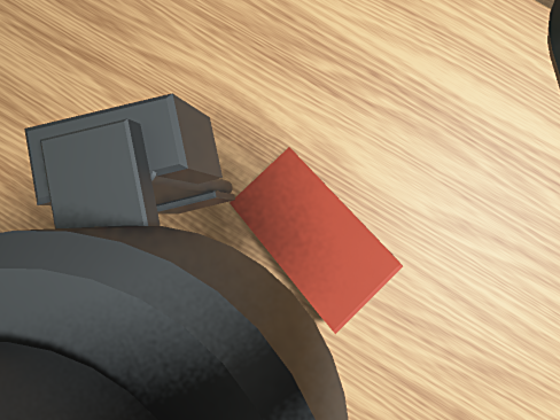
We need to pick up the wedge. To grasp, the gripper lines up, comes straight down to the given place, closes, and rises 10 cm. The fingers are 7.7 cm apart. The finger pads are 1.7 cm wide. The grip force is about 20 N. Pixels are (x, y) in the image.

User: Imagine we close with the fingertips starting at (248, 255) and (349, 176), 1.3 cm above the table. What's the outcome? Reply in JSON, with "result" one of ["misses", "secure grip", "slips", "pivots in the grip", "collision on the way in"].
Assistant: {"result": "secure grip"}
